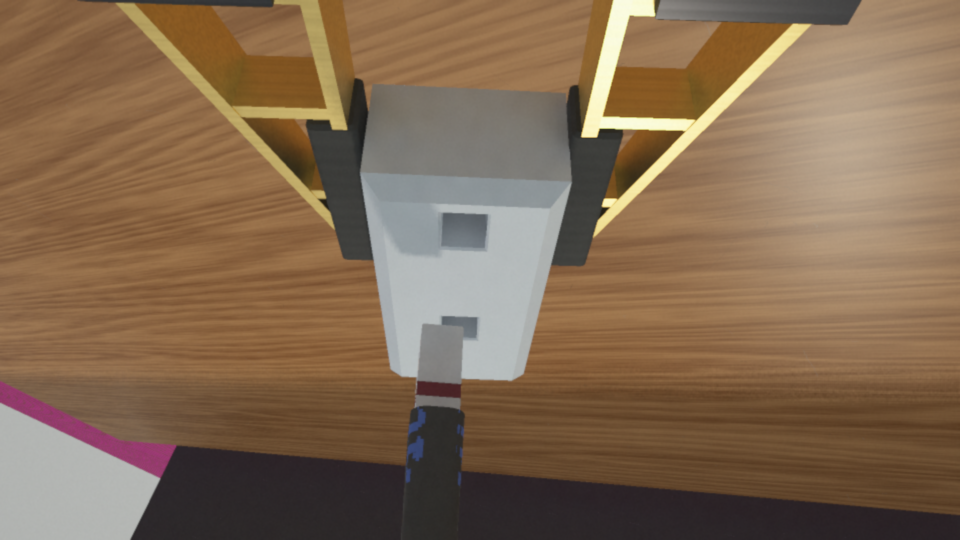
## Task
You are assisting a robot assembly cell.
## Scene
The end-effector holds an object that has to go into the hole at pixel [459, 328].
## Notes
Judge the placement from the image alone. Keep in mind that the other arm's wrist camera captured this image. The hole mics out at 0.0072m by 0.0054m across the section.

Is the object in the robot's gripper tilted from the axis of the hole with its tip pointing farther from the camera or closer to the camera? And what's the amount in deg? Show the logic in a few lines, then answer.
If it were straight, the object would be seen about 64° from end-on
It's seen about 61° from end-on
Its tail end leans 64 - 61 = 3° closer to the camera, so its tip points farther from the camera
So: Farther, 3°
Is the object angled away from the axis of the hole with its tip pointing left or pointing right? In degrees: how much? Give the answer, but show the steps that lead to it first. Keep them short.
Tip at [440, 337]
20 mm back along its center line: [430, 499]
If it were straight, that would be at [432, 501]
The difference has a component of 1.6 px left
At about 9.13 px/mm, that's 1.6 / 9.13 = 0.2 mm
Its tail end leans asin(0.2 / 20) = 1° that way, so its tip points right
So: Right, 1°
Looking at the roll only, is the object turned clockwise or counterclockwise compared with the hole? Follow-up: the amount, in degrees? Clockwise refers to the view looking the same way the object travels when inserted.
Clockwise, 4°
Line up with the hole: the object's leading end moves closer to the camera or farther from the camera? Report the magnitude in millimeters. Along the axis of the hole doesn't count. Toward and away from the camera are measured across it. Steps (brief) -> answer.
Tip at [440, 337], hole at [459, 328]
Gap along the axis ≈ 8.8 mm
Pushed straight in, it lands at [443, 277]
Its miss has a component of 50.2 px closer to the camera
Scale that way ≈ 3.41 px/mm
Offset = 50.2 / 3.41 = 14.7 mm
So: Farther, 14.7 mm
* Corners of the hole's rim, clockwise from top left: [441, 316], [478, 318], [476, 339], [441, 338]
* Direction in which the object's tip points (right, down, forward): [0.02, -0.83, 0.56]
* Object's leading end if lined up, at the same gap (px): [457, 383]
